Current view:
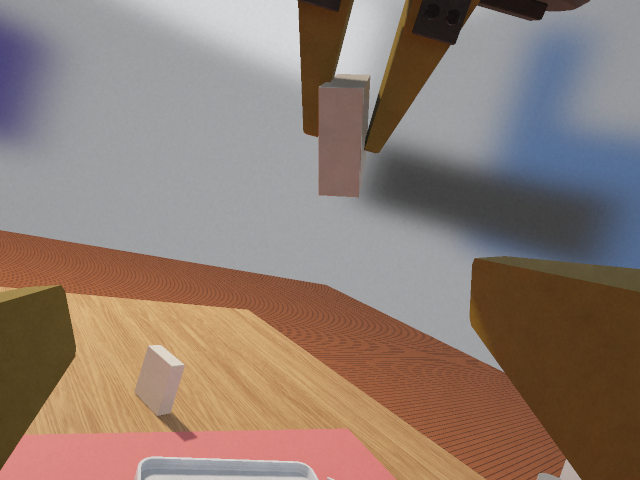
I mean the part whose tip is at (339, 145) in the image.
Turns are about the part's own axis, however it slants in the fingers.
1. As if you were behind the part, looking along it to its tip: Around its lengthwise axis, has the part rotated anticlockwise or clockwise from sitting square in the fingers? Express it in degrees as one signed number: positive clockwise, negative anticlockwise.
14
